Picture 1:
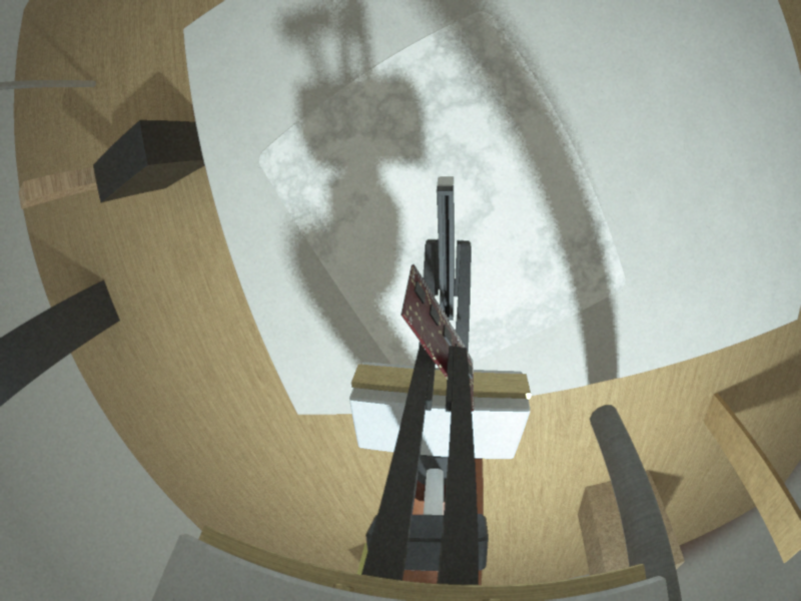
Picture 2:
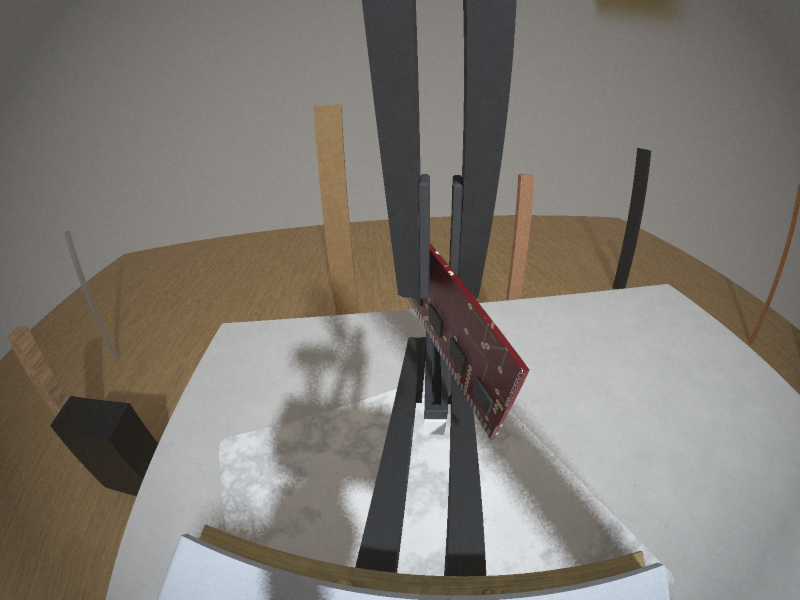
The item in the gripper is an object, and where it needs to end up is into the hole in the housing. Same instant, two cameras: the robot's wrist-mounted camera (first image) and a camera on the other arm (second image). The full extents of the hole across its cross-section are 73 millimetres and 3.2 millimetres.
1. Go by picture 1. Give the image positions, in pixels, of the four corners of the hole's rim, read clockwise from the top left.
[441, 195], [448, 195], [449, 317], [443, 317]

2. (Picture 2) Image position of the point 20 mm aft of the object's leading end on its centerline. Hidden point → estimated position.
[440, 304]

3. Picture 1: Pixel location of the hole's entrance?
[446, 263]

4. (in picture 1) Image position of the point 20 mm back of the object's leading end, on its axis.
[444, 346]

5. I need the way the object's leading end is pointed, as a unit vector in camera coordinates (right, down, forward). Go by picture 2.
[0.04, 0.72, 0.69]

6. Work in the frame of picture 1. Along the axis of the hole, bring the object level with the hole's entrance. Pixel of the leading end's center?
[446, 299]

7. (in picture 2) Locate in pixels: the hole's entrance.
[436, 324]

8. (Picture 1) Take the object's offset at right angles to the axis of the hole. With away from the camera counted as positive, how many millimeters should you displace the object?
-23.1 mm

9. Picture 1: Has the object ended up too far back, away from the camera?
Yes

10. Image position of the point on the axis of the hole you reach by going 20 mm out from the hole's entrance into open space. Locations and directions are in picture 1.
[445, 286]

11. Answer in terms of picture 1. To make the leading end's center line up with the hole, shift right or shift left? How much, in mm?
1.0 mm left

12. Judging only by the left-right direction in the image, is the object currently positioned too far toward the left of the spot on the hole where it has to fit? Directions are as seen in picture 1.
No

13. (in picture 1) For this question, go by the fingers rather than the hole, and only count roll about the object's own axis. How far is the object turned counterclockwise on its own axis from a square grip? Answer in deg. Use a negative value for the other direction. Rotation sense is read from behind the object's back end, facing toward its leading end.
27.7

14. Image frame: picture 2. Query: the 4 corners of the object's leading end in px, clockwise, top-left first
[398, 284], [402, 282], [492, 434], [487, 436]

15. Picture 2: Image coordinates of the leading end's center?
[438, 347]

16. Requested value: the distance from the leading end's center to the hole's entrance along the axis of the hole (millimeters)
15.4

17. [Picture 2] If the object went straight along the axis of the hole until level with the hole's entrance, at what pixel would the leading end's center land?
[436, 372]

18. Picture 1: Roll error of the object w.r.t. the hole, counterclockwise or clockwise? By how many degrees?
25.2° counterclockwise

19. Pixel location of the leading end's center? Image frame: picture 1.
[446, 317]

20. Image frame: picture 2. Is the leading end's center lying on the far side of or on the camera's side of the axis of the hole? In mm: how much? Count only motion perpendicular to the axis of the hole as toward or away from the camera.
23.1 mm to the camera's side
